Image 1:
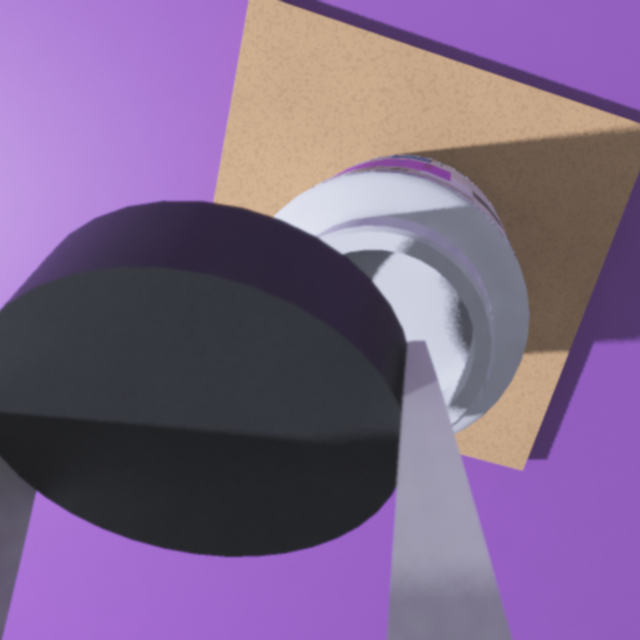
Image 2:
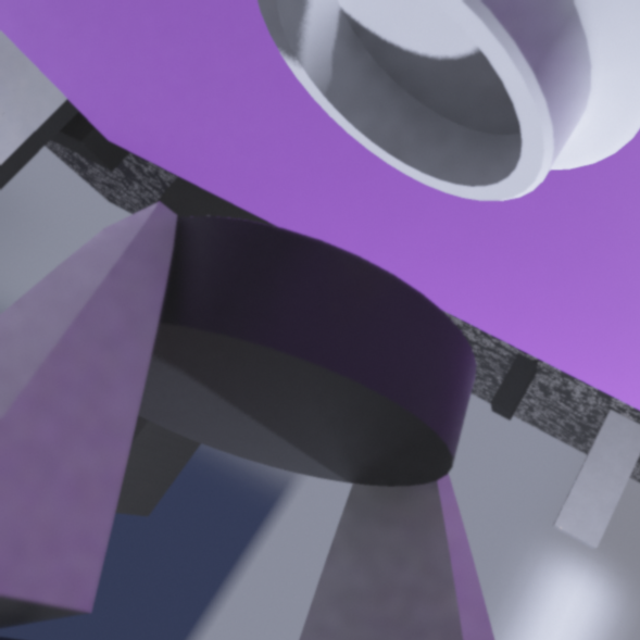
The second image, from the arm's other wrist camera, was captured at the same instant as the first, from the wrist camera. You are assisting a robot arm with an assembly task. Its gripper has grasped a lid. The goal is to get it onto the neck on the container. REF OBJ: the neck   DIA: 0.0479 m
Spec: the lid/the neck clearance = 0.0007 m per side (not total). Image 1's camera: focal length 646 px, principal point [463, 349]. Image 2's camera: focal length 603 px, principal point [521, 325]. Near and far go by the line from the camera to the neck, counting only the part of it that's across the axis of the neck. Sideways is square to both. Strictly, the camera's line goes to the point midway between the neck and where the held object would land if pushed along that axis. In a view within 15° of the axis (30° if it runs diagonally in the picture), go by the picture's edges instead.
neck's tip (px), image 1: [376, 346]
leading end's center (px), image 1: [230, 364]
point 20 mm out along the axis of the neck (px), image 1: [363, 386]
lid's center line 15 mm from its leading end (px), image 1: [200, 441]
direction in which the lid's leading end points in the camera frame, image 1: [-0.02, -0.64, 0.77]
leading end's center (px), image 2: [308, 332]
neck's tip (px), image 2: [400, 89]
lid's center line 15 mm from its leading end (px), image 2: [270, 422]
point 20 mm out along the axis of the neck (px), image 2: [318, 195]
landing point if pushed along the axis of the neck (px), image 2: [421, 172]
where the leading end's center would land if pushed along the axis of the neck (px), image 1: [285, 302]

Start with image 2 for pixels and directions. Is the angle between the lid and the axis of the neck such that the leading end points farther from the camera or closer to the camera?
farther

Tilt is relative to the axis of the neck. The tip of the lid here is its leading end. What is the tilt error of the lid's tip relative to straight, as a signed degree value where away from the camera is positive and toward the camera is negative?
+17°

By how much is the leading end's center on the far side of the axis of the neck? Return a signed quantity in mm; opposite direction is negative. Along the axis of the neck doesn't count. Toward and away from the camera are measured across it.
+17.0

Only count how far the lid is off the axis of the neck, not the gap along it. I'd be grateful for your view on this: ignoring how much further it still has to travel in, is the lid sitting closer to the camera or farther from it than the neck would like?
farther

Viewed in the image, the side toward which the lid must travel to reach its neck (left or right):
Left

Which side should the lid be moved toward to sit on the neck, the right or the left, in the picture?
left
